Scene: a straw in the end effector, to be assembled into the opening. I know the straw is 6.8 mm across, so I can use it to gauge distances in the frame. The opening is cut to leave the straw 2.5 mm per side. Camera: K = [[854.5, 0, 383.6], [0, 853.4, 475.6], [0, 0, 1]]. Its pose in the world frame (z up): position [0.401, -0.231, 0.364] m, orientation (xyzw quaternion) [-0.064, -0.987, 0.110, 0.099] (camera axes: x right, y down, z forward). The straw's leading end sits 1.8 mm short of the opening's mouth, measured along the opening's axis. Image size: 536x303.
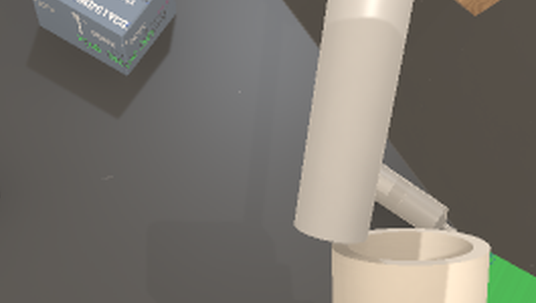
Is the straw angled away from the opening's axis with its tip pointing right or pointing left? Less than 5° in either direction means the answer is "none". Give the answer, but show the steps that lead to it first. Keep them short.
Tip at (331, 230)
10 mm back along its center line: (350, 116)
If it were straight, that would be at (328, 112)
The difference has a component of 22.4 px right
At about 11.64 px/mm, that's 22.4 / 11.64 = 1.9 mm
Its back end leans asin(1.9 / 10) = 11° that way, so its tip points left
Final answer: left

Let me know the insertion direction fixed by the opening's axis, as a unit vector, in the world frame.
[0.00, 0.75, -0.66]

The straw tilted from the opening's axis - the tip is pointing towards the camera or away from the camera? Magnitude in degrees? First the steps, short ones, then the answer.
If it were straight, the straw would be seen about 78° from end-on
It's seen about 75° from end-on
Its back end leans 78 - 75 = 3° towards the camera, so its tip points away from the camera
Final answer: 3° away

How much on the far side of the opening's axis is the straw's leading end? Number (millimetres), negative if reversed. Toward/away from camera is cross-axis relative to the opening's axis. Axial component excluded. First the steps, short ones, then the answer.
Tip at (331, 230), opening at (410, 245)
Gap along the axis ≈ 1.8 mm
Pushed straight in, it lands at (331, 250)
Its miss has a component of 5.8 px towards the camera
Scale that way ≈ 2.53 px/mm
Offset = 5.8 / 2.53 = 2.3 mm
Final answer: -2.3

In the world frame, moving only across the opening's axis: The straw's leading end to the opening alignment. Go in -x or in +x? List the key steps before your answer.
Move right ≈ 7.4 mm, along [-0.98, 0.15, 0.17]
Move away from the camera ≈ 2.3 mm, along [-0.22, -0.64, -0.74]
x: 7.4 × -0.98 + 2.3 × -0.22 = -7.8 mm
Final answer: -x

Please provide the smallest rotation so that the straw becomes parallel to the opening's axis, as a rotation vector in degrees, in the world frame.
[5, 7, 8]

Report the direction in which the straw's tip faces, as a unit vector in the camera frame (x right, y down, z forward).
[-0.20, 0.84, 0.50]
